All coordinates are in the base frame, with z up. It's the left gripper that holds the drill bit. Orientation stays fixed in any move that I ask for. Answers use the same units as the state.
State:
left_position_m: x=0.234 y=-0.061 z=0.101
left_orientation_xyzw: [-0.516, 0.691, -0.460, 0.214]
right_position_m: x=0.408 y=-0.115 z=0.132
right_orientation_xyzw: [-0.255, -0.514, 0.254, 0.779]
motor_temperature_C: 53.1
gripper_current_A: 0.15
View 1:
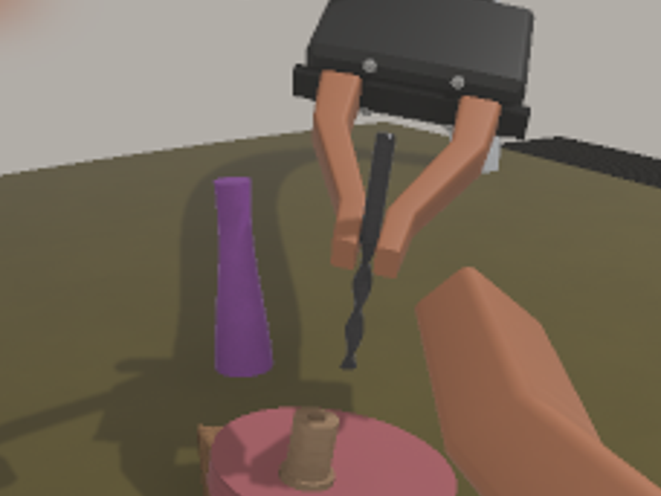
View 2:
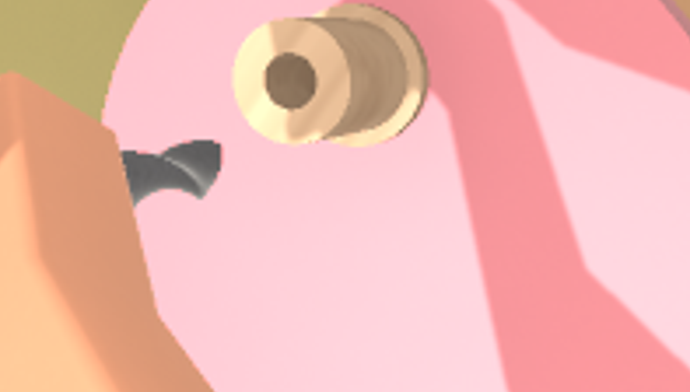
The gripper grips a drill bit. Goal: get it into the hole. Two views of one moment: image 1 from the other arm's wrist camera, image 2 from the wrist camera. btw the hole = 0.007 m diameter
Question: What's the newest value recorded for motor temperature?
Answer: 53.1 C

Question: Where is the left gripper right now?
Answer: x=0.234 y=-0.061 z=0.101

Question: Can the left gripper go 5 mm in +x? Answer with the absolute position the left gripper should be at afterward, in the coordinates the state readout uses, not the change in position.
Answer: x=0.239 y=-0.061 z=0.101
